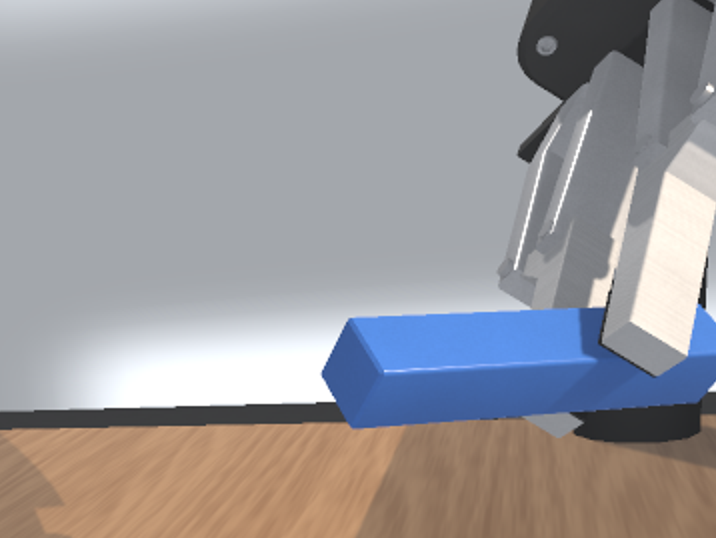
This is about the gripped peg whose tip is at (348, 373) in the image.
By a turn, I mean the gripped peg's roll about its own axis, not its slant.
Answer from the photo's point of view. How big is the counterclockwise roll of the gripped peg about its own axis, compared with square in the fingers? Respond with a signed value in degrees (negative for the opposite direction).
16

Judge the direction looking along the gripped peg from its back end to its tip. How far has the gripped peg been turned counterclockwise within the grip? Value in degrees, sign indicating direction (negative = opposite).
-16

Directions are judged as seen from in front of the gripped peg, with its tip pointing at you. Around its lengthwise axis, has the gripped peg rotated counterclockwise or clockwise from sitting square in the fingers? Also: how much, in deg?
16° counterclockwise

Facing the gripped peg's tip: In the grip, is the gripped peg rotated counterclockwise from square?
yes
